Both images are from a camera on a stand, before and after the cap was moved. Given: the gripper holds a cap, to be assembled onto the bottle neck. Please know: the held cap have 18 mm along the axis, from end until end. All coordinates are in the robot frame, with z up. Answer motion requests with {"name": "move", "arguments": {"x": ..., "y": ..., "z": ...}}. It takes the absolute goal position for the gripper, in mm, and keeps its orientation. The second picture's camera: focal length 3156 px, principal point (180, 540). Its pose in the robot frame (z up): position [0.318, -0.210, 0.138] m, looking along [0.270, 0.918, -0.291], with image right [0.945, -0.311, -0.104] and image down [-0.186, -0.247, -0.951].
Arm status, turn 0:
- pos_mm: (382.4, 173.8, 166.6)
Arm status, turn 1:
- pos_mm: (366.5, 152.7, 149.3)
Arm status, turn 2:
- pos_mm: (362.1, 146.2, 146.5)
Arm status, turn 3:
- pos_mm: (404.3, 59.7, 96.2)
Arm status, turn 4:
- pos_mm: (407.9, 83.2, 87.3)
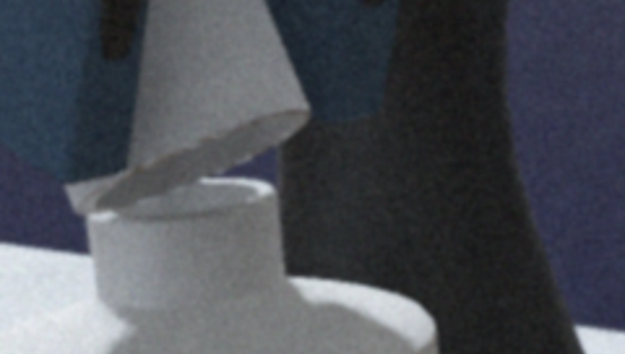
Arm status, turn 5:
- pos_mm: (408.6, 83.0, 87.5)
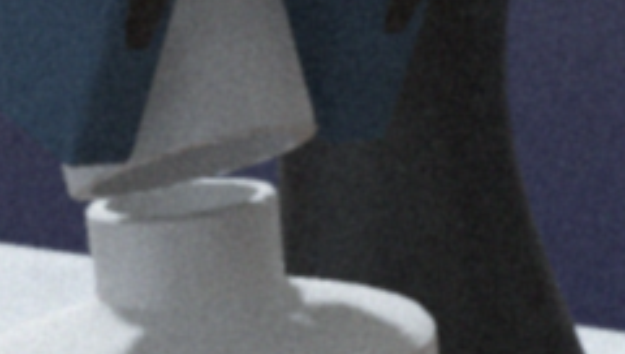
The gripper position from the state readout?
(408.6, 83.0, 87.5)
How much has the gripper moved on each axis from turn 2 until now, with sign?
(46.5, -63.2, -59.0)
